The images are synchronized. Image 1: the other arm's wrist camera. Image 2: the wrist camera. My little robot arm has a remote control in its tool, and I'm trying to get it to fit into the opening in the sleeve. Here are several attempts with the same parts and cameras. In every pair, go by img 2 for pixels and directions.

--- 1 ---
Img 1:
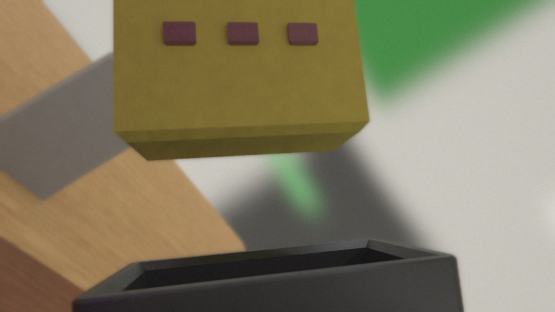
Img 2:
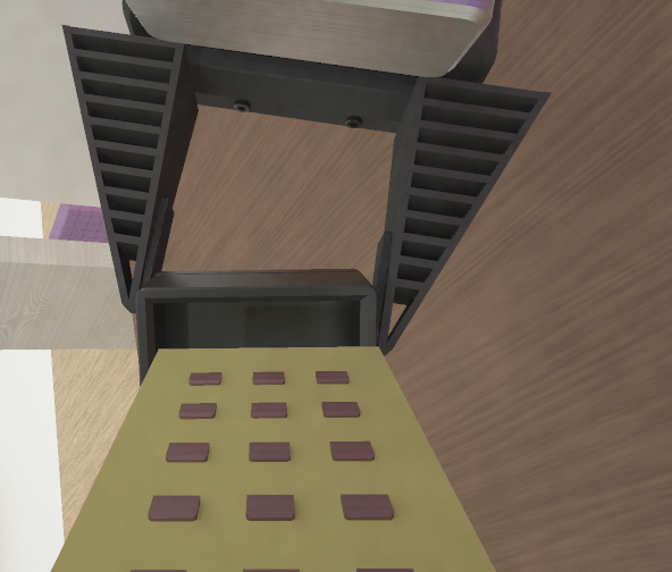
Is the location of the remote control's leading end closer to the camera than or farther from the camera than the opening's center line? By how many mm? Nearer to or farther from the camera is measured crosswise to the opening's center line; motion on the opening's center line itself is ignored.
farther, 1 mm
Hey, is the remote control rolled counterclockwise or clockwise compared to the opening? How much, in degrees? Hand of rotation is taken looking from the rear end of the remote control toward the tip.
0 degrees
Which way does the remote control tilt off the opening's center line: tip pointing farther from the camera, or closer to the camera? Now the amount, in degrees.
closer, 3 degrees
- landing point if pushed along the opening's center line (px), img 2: (268, 361)

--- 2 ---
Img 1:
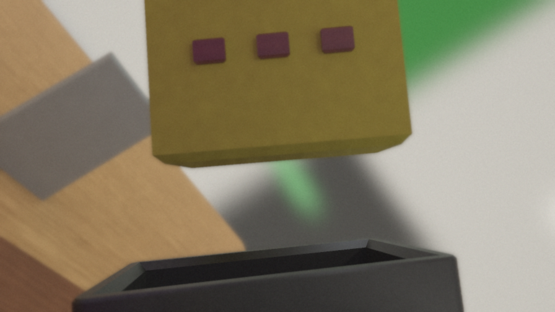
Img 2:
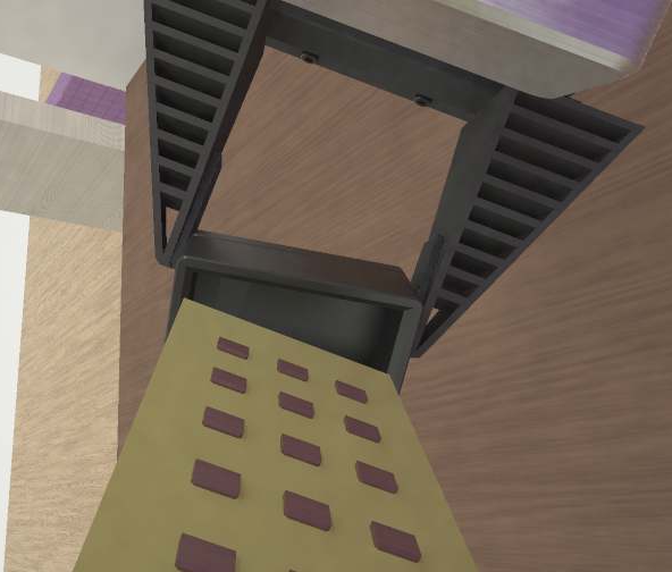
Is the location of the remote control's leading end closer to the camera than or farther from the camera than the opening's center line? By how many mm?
closer, 1 mm
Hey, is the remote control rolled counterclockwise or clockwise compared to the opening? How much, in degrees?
clockwise, 11 degrees
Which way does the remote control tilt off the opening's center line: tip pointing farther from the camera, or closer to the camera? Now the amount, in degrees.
farther, 3 degrees
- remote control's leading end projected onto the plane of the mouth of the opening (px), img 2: (270, 340)

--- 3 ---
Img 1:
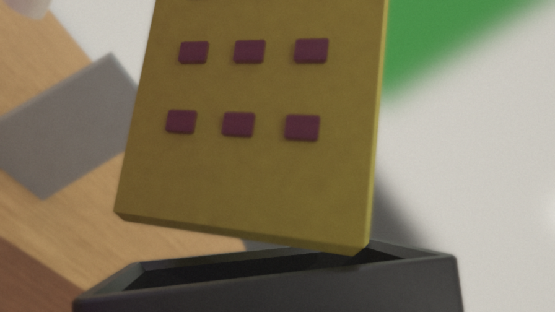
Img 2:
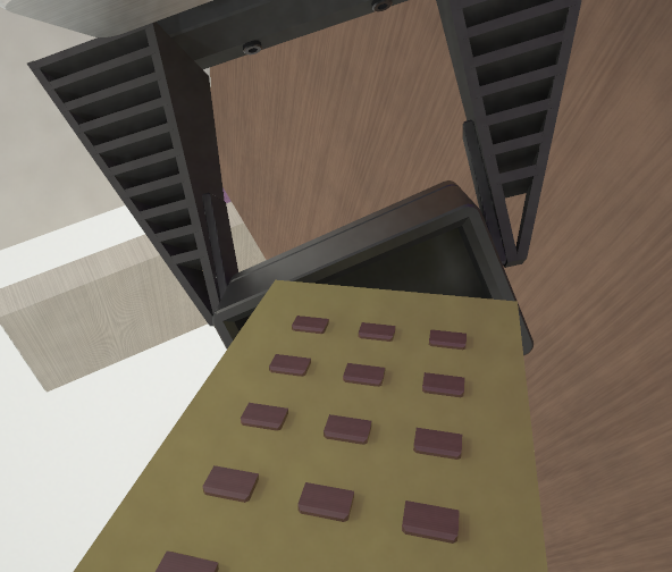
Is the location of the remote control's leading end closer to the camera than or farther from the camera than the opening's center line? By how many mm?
closer, 1 mm
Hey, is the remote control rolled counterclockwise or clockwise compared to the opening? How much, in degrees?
clockwise, 25 degrees
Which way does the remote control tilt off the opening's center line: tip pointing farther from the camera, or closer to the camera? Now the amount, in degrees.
closer, 4 degrees
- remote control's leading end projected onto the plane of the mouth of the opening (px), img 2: (386, 325)

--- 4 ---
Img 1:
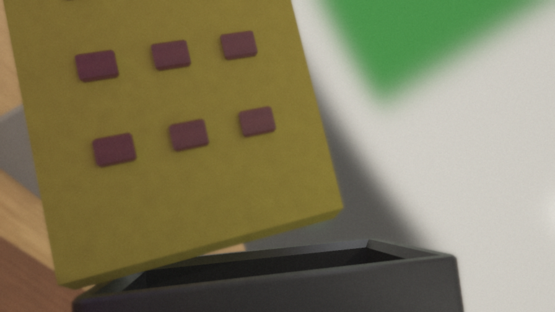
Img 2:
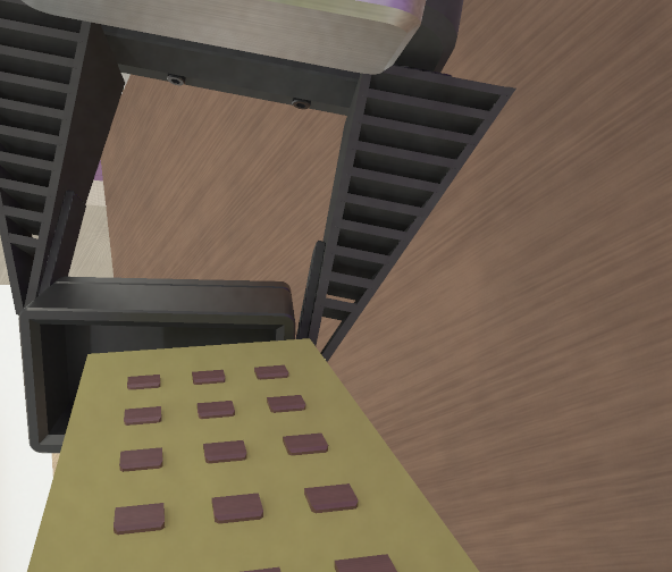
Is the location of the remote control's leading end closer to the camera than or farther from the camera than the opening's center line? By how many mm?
closer, 3 mm
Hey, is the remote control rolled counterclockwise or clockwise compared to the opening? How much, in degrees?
counterclockwise, 2 degrees
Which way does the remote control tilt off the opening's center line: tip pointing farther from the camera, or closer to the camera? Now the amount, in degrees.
farther, 4 degrees
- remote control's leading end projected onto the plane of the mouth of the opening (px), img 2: (204, 382)

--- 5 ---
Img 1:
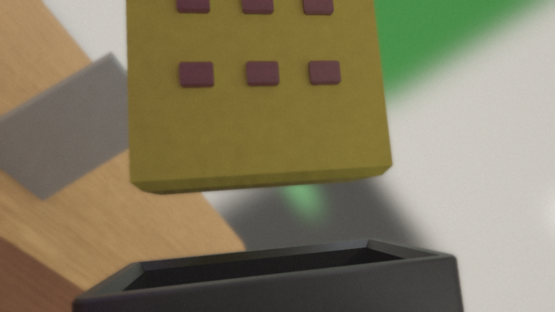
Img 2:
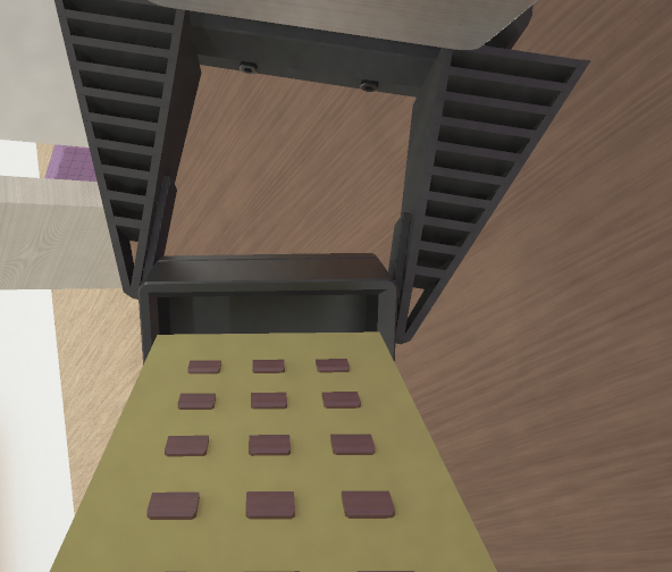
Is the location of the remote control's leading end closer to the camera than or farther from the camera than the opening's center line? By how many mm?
0 mm
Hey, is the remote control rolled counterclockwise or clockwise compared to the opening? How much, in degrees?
0 degrees
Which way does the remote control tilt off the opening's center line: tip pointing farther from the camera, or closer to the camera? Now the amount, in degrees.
0 degrees
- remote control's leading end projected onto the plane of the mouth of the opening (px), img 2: (268, 352)
